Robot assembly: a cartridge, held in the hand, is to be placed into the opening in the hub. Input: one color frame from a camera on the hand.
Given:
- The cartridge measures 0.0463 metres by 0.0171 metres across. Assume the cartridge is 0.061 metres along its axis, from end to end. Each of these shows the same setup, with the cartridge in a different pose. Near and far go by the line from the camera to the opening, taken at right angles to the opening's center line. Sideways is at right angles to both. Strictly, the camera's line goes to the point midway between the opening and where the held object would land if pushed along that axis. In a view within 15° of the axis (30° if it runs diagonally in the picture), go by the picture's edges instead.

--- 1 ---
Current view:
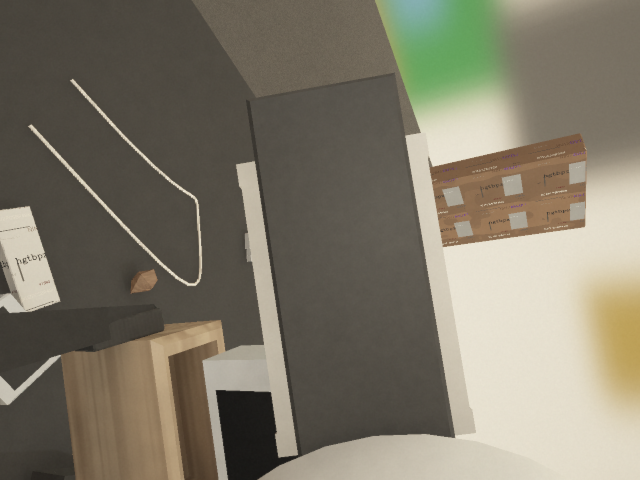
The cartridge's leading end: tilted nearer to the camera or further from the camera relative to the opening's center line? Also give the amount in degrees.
0°
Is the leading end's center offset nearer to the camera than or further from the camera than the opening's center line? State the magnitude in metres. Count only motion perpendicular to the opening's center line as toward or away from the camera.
0.0000 m
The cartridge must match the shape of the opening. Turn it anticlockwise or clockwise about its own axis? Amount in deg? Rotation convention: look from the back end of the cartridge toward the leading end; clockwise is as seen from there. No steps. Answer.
0°
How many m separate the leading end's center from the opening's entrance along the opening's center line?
0.0111 m

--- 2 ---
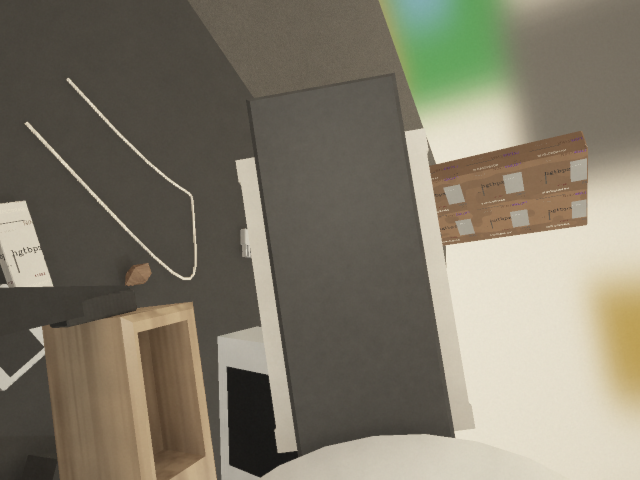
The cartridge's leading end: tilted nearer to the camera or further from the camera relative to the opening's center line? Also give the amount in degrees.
2° further
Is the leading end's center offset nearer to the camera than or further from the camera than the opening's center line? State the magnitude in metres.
0.0039 m further
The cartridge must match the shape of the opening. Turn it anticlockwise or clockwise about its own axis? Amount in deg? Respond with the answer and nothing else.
2° anticlockwise
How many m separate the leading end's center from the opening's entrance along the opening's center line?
0.0264 m

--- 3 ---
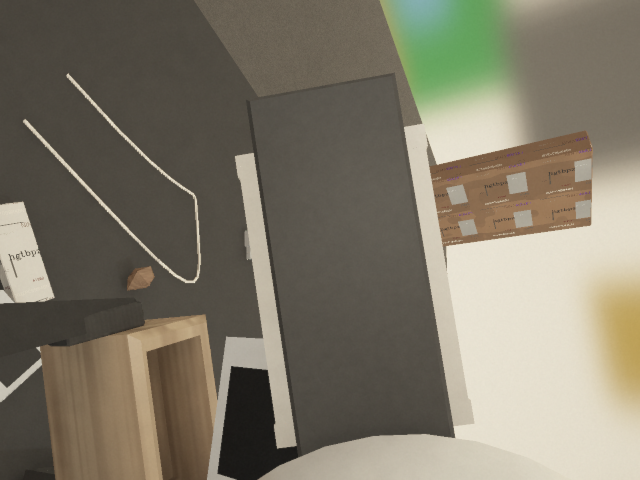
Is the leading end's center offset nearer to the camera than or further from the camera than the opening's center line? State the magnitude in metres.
0.0079 m further
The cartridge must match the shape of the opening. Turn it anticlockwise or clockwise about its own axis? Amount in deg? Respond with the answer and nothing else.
18° anticlockwise
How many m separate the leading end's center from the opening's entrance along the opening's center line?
0.0115 m

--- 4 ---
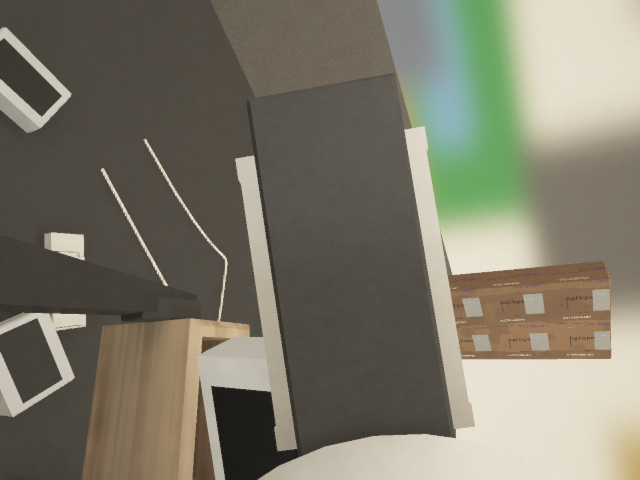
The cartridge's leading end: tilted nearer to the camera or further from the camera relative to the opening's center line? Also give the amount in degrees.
4° nearer
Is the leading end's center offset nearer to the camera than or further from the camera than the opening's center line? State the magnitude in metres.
0.0109 m nearer
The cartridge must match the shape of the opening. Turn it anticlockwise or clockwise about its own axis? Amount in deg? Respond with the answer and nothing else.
21° clockwise
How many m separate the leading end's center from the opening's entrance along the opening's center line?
0.0128 m
